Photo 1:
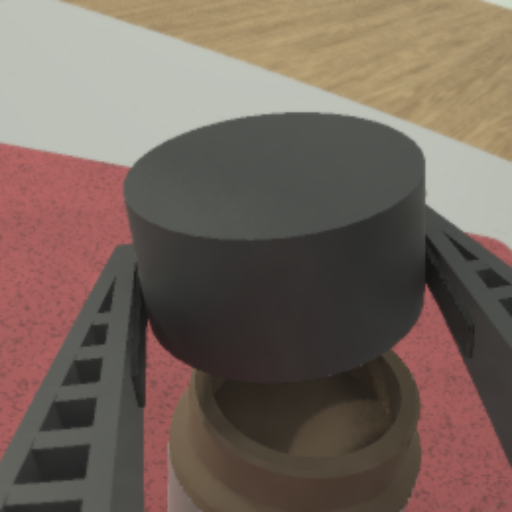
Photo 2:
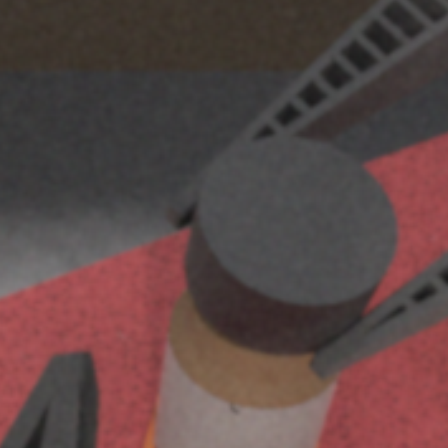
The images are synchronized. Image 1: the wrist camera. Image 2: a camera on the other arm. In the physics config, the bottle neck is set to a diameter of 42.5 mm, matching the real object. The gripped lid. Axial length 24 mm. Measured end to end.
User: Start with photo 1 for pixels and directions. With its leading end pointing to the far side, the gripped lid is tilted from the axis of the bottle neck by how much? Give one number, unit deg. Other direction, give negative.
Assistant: -3
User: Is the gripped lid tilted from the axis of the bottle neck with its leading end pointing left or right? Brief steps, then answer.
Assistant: Leading end at (285, 295)
20 mm back along its center line: (275, 190)
If it were straight, that would be at (299, 195)
The difference has a component of 24.6 px left
At about 6.29 px/mm, that's 24.6 / 6.29 = 3.9 mm
Its back end leans asin(3.9 / 20) = 11° that way, so its leading end points right
So: Right
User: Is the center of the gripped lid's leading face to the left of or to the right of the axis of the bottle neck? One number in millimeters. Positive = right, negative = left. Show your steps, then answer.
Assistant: Leading end at (285, 295), bottle neck at (307, 384)
Gap along the axis ≈ 16.6 mm
Pushed straight on, it lands at (275, 365)
Its miss has a component of 34.7 px left
Scale that way ≈ 5.46 px/mm
Offset = 34.7 / 5.46 = 6.4 mm
So: -6.4
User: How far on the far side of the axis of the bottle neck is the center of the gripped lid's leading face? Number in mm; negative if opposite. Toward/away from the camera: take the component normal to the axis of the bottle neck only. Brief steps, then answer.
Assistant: Photo 1: leading end at (285, 295), bottle neck at (307, 384)
Photo 2: leading end at (277, 272), bottle neck at (266, 296)
Let g be the gap along the axis, d the offset away from photo 1's camera, and s the offset to the right in photo 1
s ≈ -6.4 mm
In photo 1 it looks 14.4 mm out along the axis: 0.72 g + 0.69 d + 0.02 s = 14.4
In photo 2 it looks 6.4 mm out along the axis: 0.69 g - 0.47 d + 0.55 s = 6.4
Solving: g = 16.8 mm, d = 3.5 mm
So: 3.5
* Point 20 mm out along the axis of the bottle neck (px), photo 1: (323, 298)
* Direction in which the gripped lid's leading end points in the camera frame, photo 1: [0.10, 0.88, 0.46]
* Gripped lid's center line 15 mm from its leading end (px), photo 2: (291, 239)
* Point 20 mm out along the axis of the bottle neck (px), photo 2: (279, 242)
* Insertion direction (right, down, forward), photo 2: [-0.14, 0.67, 0.73]
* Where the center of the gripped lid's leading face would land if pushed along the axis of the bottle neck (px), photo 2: (267, 316)
